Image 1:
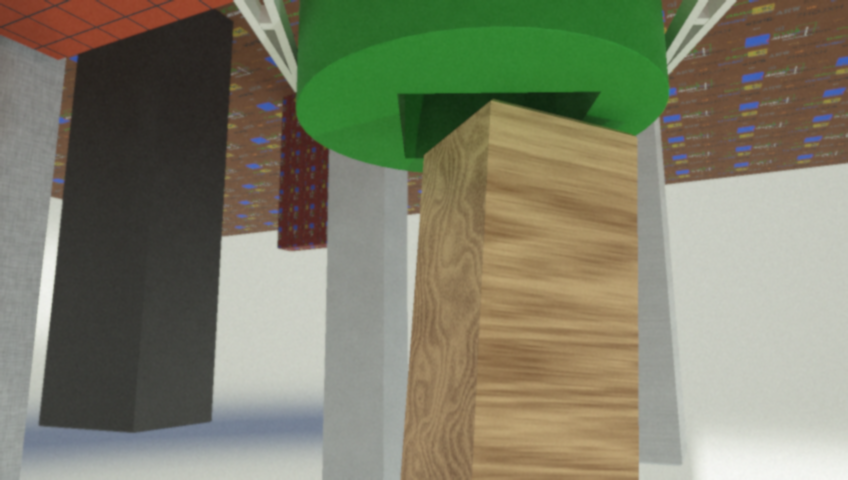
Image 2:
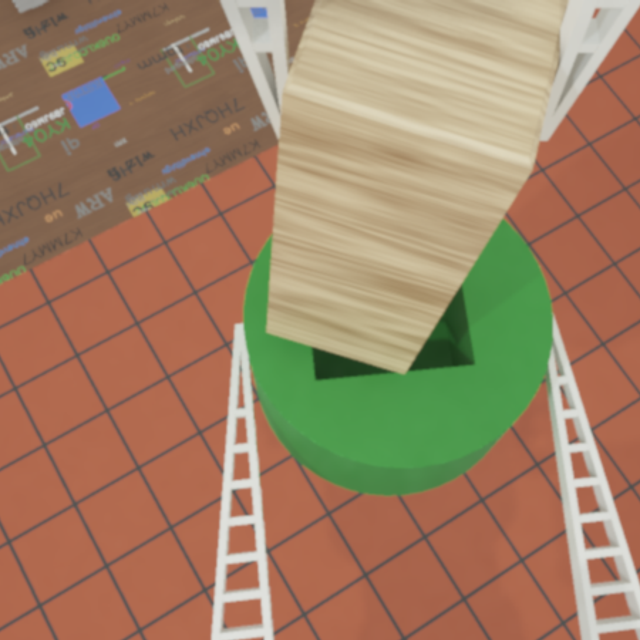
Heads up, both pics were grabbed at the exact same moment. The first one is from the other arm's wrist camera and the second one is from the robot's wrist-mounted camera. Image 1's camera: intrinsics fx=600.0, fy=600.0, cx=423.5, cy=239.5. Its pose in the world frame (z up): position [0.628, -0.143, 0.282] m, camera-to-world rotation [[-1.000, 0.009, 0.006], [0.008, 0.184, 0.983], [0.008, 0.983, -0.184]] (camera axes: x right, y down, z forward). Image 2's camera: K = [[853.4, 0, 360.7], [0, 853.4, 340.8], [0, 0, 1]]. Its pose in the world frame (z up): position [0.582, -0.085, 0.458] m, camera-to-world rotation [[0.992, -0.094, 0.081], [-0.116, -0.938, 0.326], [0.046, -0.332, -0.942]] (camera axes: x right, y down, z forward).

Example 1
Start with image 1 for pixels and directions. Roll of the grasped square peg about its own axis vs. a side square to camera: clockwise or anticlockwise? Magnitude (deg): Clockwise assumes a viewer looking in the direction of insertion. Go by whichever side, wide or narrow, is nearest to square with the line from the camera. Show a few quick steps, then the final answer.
Across its tip, its midline runs from (458, 127) to (583, 156)
Square to the camera, that would run from (451, 141) to (597, 143)
So it's rolled about 30° clockwise
Answer: Clockwise, 30 degrees
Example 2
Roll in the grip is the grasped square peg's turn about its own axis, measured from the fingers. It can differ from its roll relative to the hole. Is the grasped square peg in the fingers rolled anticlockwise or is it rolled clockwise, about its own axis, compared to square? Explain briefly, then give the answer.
Across its tip, its midline runs from (458, 127) to (583, 156)
Square in the fingers, that would run from (452, 135) to (592, 149)
So it's rolled about 16° clockwise
Answer: Clockwise
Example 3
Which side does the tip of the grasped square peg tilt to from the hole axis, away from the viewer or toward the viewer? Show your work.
If it were straight, the grasped square peg would be seen about 70° from end-on
It's seen about 68° from end-on
Its rear end leans 70 - 68 = 2° toward the viewer, so its tip points away from the viewer
Answer: Away
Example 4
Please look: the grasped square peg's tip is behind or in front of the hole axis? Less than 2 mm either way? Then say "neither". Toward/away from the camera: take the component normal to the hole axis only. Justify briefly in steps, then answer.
Image 1: tip at (523, 142), hole at (489, 129)
Image 2: tip at (354, 291), hole at (385, 297)
Let g be the gap along the axis, d the offset away from image 1's camera, and s the offset to the right in image 1
s ≈ 8.9 mm
In image 1 it looks 3.8 mm out along the axis: 0.93 g + 0.36 d - 0.01 s = 3.8
In image 2 it looks 0.3 mm out along the axis: 0.39 g + 0.83 d - 0.39 s = 0.3
Solving: g = 3.0 mm, d = 3.2 mm
Answer: Behind
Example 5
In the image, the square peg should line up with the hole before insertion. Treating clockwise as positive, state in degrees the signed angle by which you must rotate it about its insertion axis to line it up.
-22°
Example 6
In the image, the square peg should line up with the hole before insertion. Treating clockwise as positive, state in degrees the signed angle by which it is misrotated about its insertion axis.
+22°
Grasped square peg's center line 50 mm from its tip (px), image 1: (516, 329)
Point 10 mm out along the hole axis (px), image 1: (490, 165)
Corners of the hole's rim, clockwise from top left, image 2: (299, 234), (451, 221), (475, 364), (315, 380)
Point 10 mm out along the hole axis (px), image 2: (388, 284)
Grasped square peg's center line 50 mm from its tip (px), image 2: (379, 213)
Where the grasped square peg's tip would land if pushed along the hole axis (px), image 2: (354, 294)
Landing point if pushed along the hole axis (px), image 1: (522, 132)
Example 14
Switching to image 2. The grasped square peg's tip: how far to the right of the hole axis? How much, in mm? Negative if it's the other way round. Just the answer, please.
-9.4
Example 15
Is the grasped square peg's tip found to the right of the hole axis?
No
